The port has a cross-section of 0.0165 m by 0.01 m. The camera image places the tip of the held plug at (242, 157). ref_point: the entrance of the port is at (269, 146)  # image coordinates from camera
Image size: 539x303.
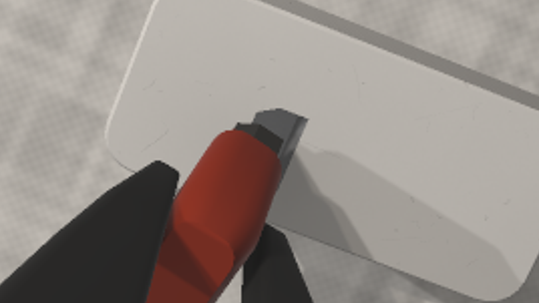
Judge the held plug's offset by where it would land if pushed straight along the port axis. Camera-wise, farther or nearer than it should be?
Farther

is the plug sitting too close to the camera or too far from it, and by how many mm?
too far from the camera, 2.0 mm

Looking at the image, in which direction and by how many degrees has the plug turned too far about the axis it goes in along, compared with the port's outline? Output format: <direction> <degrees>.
clockwise 11

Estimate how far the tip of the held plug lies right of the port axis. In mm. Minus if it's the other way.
-5.1

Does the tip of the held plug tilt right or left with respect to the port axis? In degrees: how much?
right, 9 degrees

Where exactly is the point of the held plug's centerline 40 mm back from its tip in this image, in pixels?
(190, 261)

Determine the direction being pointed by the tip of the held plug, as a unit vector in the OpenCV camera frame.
[0.15, -0.18, 0.97]

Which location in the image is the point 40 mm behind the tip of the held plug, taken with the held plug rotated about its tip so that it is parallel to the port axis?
(232, 264)

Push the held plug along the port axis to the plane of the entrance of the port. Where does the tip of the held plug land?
(242, 155)

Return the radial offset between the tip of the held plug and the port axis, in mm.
5.4 mm
